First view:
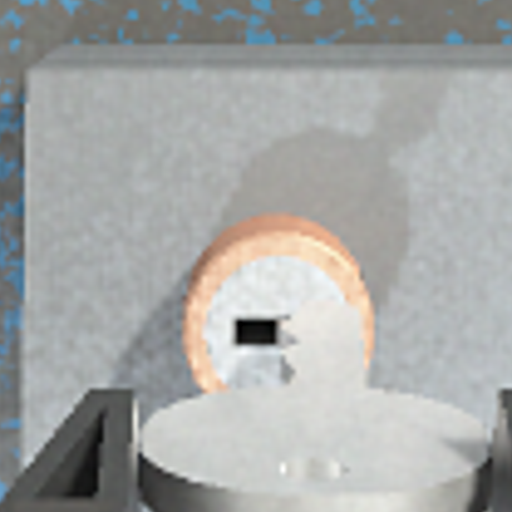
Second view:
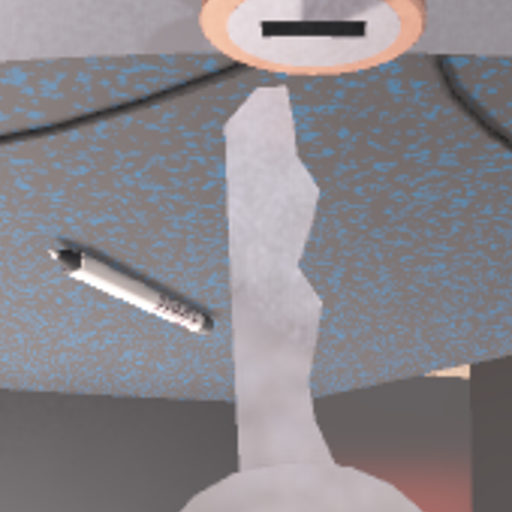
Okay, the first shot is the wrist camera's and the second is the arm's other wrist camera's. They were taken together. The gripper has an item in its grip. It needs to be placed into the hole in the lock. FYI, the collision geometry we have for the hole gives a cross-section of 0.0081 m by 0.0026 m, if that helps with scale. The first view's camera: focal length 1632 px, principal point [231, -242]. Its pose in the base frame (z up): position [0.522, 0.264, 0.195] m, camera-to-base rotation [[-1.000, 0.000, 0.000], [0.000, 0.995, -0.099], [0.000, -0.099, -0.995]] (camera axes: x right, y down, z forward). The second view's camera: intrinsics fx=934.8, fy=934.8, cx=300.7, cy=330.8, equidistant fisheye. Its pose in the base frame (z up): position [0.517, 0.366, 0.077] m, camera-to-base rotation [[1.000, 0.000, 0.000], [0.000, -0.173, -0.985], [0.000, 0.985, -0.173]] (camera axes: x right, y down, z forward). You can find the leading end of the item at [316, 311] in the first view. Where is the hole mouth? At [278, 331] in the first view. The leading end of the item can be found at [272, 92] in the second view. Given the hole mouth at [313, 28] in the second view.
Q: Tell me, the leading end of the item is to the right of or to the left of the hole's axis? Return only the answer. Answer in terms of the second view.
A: left
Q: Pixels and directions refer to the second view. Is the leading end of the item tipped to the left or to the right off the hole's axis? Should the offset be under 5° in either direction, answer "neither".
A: neither
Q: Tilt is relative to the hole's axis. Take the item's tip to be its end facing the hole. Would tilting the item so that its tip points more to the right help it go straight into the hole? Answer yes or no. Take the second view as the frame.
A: yes
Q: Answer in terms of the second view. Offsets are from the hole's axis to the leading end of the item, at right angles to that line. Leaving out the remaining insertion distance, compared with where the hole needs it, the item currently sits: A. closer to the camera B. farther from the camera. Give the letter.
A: B
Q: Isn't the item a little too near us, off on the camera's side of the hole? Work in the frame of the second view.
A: No
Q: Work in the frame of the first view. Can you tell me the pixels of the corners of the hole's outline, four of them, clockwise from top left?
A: [234, 317], [323, 317], [323, 346], [234, 346]
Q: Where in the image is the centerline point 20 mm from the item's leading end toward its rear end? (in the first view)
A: [315, 373]
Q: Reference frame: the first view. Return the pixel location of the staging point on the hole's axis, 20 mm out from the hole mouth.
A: [286, 394]
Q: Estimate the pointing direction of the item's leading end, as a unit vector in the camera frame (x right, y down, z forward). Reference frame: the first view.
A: [0.06, 0.10, 0.99]
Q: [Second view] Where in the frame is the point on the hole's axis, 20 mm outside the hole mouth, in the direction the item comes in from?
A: [314, 277]
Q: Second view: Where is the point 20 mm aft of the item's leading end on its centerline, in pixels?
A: [285, 342]
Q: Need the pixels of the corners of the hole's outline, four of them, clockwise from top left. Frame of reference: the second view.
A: [260, 20], [367, 21], [365, 36], [262, 36]
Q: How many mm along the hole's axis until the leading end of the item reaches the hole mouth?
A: 4.2 mm
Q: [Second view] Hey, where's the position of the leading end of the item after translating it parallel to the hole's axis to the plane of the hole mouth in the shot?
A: [272, 44]
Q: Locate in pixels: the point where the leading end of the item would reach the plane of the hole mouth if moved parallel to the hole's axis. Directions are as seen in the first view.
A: [314, 300]
